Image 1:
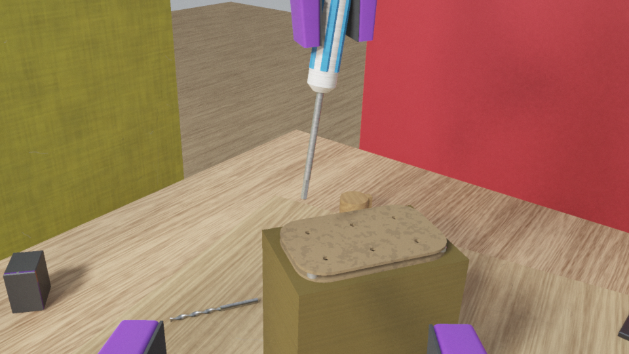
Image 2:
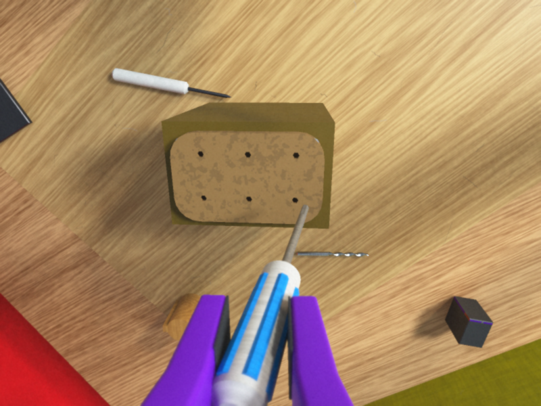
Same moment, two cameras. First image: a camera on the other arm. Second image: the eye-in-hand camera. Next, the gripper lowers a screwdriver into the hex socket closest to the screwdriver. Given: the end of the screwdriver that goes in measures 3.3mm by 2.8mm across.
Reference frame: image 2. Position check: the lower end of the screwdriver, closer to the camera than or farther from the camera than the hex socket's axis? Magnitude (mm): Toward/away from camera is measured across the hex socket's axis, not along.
Closer, 5.0 mm

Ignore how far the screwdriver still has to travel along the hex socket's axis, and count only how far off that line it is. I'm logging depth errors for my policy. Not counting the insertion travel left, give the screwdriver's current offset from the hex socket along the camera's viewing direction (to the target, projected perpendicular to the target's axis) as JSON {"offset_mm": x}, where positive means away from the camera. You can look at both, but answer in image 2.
{"offset_mm": -5.0}

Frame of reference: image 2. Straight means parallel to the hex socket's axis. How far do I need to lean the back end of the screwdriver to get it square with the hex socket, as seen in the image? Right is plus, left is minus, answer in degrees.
9°

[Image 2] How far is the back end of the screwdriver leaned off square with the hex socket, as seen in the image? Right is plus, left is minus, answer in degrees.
-9°

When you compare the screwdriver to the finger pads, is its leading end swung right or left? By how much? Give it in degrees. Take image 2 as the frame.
Right, 12 degrees

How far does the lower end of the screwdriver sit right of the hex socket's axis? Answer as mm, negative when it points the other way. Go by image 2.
5.2

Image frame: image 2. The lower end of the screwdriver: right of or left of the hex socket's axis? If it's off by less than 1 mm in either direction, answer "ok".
Right

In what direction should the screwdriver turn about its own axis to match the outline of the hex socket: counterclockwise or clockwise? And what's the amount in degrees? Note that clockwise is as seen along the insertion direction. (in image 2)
Can't tell exactly from this view: probably between 30 degrees clockwise and 10 degrees counterclockwise. I'd look again from closer, or from another side.

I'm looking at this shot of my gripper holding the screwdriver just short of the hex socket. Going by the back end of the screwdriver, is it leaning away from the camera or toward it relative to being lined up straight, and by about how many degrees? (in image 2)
Away from the camera, 4°

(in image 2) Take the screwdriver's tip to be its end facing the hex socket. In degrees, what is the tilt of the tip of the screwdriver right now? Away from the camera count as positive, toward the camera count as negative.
-4°
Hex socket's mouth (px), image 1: (308, 232)
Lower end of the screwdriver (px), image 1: (303, 198)
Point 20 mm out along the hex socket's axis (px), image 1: (309, 197)
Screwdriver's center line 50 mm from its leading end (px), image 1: (319, 96)
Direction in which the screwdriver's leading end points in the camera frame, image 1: [-0.15, 0.93, 0.32]
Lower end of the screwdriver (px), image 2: (305, 207)
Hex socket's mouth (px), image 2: (295, 200)
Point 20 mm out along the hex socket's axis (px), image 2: (294, 214)
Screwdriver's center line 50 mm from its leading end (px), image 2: (284, 268)
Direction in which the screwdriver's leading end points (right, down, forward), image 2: [0.23, -0.41, 0.88]
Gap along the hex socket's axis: 23.2 mm
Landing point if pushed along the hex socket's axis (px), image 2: (304, 191)
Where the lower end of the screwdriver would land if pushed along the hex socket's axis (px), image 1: (302, 239)

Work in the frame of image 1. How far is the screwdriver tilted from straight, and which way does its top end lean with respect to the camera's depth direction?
7 degrees, top end away from the camera

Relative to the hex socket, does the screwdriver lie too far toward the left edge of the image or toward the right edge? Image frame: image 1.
It lies too far toward the left edge.

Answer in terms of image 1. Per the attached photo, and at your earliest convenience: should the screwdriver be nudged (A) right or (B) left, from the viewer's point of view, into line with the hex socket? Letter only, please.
A
